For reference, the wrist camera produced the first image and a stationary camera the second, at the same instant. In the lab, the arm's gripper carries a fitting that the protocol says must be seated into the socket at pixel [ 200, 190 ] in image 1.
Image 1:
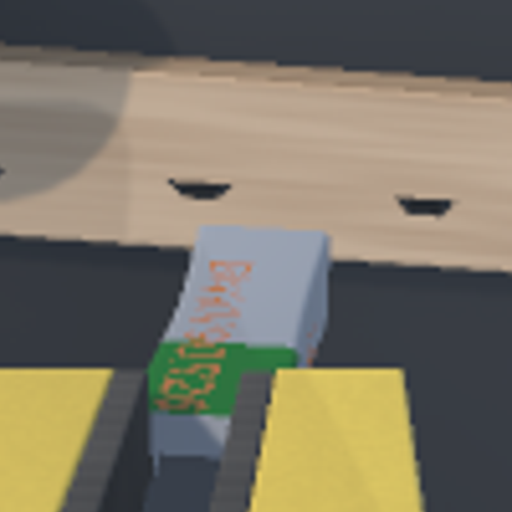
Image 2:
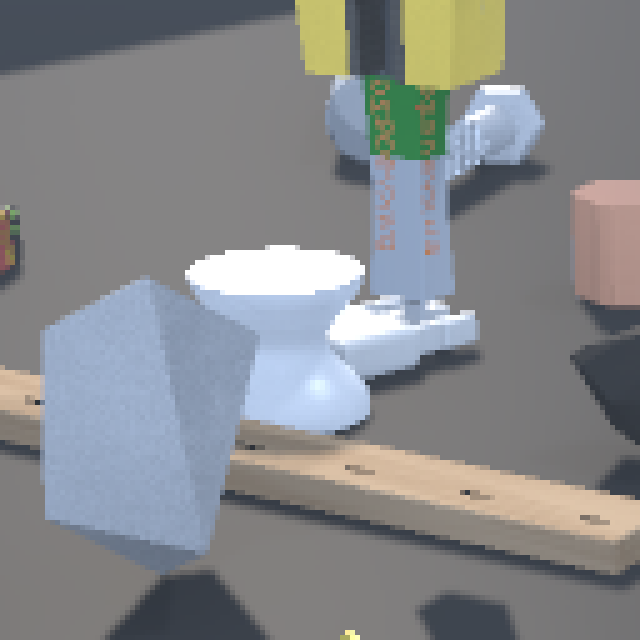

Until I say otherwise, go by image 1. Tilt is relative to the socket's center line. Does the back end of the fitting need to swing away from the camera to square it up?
Yes
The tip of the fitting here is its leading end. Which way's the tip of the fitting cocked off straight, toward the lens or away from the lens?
Away
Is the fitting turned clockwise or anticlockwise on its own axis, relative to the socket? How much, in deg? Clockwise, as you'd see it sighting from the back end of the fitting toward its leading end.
Unclear from this view: probably between 12 degrees clockwise and 16 degrees anticlockwise. I'd look again from closer, or from another side.
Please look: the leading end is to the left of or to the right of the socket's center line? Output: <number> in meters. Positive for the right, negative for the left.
+0.009
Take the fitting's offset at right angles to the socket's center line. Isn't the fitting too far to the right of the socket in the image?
Yes
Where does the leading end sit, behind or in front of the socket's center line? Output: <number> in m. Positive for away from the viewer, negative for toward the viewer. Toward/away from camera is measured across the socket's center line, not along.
-0.008
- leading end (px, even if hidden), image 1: (267, 259)
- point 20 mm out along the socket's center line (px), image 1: (173, 263)
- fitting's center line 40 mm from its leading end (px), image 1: (209, 456)
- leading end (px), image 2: (413, 318)
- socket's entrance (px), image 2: (358, 470)
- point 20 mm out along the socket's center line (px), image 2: (351, 366)
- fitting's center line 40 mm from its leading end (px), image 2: (406, 94)
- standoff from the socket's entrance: 0.029 m
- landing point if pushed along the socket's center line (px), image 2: (421, 471)
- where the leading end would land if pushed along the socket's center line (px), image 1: (292, 152)
